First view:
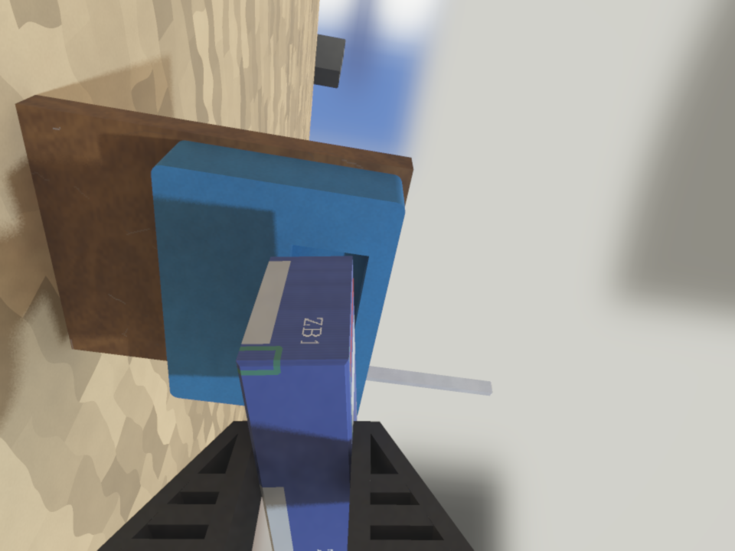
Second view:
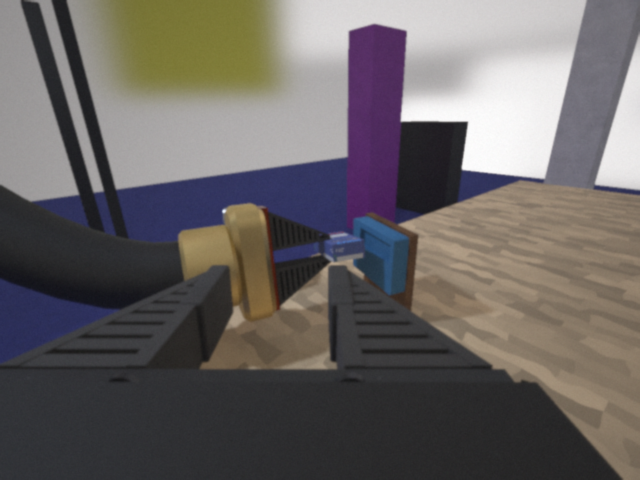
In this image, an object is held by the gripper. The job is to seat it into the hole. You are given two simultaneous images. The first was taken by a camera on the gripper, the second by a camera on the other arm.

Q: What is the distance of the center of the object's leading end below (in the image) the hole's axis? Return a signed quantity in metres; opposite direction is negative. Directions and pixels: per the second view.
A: -0.0054

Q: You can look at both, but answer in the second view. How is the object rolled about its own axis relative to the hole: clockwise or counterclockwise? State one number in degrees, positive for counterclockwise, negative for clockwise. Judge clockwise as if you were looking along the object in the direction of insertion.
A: 10.0

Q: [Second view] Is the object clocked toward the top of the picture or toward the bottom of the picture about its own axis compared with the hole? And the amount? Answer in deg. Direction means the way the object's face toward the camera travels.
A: up, 10.0°

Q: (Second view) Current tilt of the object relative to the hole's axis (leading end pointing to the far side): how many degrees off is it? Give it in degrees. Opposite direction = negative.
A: -2.7

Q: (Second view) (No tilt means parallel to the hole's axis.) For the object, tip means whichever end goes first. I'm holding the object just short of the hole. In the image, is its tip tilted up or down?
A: Down

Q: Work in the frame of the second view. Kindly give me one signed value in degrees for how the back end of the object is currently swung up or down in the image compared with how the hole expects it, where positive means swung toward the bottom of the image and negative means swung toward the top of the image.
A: -1.9°

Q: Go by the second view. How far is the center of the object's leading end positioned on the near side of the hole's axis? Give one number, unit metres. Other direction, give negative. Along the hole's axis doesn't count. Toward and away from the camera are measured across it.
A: -0.0090

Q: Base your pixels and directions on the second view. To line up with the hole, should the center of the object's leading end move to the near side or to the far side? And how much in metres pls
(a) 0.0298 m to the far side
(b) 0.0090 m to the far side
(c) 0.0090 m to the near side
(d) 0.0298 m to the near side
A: c

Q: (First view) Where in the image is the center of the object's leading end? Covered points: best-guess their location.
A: (319, 354)

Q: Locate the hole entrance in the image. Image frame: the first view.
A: (317, 334)

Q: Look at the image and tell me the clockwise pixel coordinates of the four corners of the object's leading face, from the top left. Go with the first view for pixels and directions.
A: (274, 258), (349, 257), (355, 430), (295, 430)

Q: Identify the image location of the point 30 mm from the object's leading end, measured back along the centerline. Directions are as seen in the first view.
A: (307, 459)

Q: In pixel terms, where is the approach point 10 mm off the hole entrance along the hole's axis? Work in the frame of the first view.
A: (314, 359)

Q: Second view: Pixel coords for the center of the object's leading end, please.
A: (353, 243)

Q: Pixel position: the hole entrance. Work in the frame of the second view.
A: (373, 244)

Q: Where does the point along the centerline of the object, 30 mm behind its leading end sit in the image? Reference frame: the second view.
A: (326, 247)

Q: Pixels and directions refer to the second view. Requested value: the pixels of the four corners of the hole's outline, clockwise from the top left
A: (360, 227), (390, 245), (389, 264), (359, 244)

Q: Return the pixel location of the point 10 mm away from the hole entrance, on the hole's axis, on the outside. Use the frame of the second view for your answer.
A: (365, 246)

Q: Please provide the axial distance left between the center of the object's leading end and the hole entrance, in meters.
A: 0.0186 m

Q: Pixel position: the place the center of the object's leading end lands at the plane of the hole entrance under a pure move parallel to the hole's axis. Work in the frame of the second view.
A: (368, 240)

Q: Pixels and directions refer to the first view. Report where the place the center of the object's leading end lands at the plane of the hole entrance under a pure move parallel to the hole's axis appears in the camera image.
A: (325, 306)

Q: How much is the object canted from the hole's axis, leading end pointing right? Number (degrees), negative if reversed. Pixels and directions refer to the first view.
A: -0.6

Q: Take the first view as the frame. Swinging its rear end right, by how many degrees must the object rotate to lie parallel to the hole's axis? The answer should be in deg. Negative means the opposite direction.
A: -0.6
